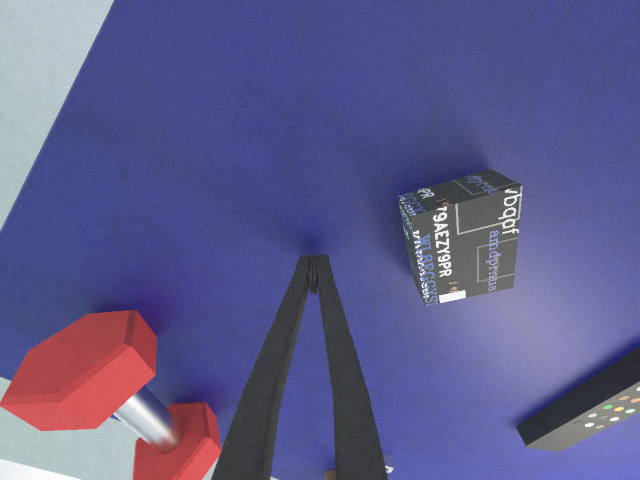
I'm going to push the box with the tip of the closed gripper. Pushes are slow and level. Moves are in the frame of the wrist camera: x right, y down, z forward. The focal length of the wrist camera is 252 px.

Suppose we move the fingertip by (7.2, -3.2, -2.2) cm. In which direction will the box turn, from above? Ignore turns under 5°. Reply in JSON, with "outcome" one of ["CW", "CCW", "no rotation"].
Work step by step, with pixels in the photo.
The push goes from (314, 261) to (449, 204).
In the photo, it goes mostly right.
The center of mass is at (455, 242). Projected to the push's height, it's at (451, 237).
The push's line passes above the center of mass.
Pushing right, above the center of mass, turns it clockwise.
Answer: {"outcome": "CW"}
